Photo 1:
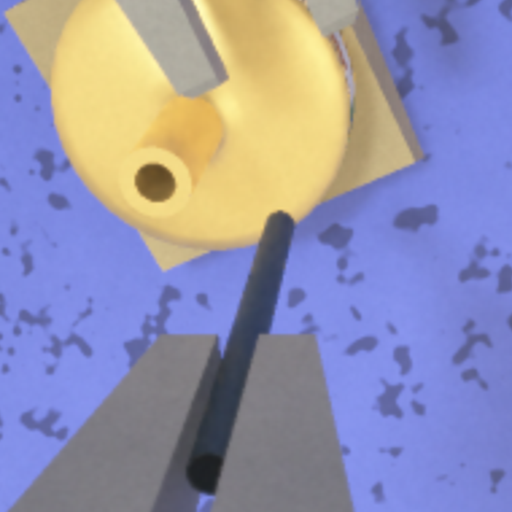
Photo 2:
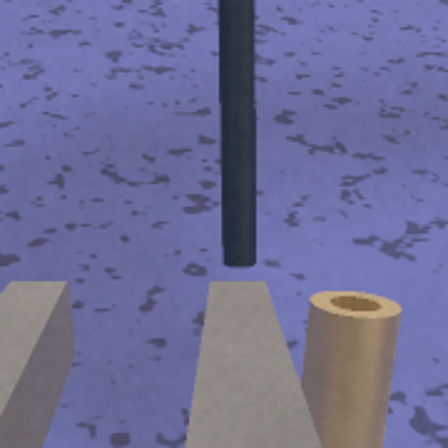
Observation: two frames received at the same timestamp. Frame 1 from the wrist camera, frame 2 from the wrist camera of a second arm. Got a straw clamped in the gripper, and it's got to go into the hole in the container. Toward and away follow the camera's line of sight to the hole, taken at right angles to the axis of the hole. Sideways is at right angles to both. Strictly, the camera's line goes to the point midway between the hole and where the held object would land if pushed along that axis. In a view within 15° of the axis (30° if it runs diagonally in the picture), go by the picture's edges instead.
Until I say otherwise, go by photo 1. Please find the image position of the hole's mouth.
[155, 182]

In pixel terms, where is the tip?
[280, 224]

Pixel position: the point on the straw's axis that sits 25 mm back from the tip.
[267, 270]

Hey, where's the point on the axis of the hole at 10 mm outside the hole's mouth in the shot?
[141, 204]

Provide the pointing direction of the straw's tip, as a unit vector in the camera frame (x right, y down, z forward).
[0.00, -0.41, 0.91]

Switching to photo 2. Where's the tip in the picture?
[239, 262]

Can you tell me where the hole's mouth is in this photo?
[355, 303]

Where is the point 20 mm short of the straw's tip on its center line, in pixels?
[238, 133]

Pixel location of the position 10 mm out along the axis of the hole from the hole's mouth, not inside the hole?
[364, 234]

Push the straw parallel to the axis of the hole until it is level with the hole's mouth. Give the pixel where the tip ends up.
[239, 265]

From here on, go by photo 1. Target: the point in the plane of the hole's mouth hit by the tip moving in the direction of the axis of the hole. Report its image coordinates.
[280, 223]

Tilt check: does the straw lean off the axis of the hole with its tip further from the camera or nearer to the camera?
Further

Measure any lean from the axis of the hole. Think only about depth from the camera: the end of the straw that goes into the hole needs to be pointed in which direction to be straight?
Toward the camera

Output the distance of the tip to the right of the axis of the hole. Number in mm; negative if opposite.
22.7

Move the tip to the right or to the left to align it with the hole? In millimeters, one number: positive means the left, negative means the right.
22.7
